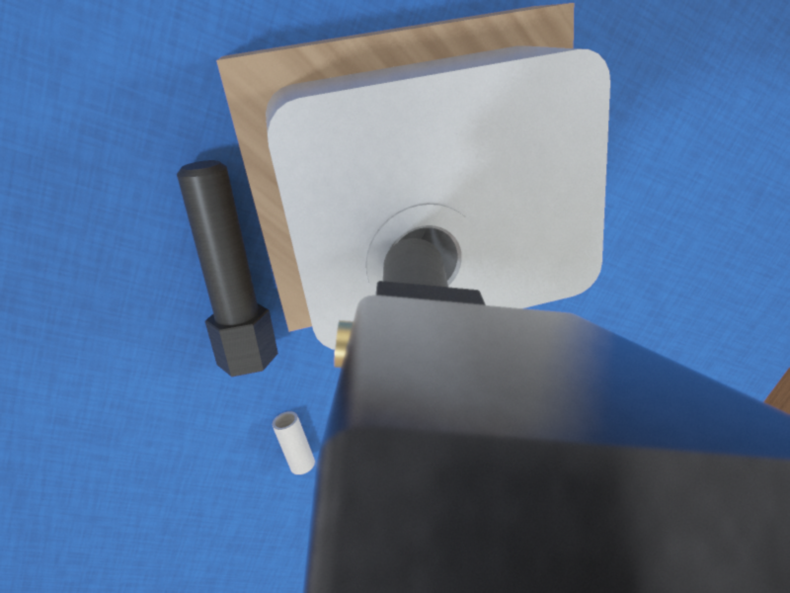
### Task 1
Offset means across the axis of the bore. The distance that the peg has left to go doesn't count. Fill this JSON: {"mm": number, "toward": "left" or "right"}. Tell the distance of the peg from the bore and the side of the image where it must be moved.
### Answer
{"mm": 4.5, "toward": "right"}
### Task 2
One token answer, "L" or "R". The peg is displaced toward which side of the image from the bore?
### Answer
L
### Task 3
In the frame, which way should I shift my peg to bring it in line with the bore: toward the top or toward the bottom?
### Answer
bottom
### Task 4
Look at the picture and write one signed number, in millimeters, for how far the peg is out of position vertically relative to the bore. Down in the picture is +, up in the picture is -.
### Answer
-0.9 mm
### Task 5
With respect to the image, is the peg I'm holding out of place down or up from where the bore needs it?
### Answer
up
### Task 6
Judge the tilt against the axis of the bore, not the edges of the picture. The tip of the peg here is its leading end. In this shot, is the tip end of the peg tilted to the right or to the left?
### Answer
It's tilted to the right.
